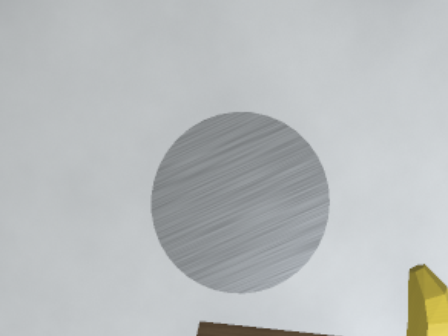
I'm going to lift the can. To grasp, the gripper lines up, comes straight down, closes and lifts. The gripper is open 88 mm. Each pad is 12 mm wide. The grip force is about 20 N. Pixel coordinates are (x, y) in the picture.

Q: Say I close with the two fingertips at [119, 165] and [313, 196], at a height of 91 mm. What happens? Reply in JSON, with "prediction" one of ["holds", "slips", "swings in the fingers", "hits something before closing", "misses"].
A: {"prediction": "hits something before closing"}
